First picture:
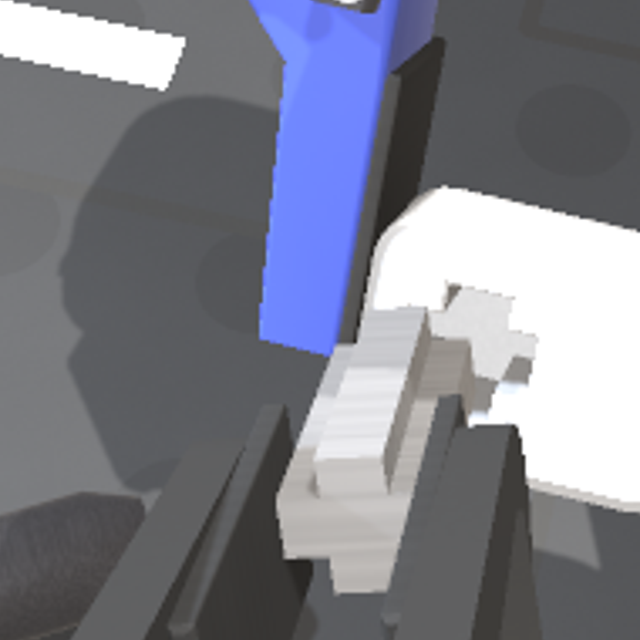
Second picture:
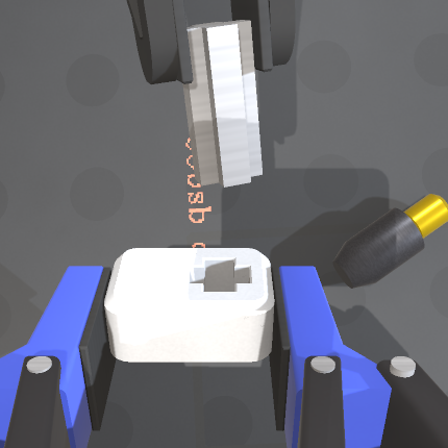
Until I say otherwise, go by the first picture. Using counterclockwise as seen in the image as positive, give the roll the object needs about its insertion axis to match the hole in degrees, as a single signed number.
-16.0
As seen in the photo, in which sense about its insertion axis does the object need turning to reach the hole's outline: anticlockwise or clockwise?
clockwise
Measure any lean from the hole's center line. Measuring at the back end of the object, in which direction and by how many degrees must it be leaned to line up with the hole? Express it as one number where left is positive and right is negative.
+4.3°
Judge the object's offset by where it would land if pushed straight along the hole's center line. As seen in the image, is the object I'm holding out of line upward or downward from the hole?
upward
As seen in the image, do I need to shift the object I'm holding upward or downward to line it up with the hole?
downward
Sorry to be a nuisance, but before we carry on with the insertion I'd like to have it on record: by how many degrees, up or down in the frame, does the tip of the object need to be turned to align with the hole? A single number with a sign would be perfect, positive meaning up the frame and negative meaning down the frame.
-8.5°
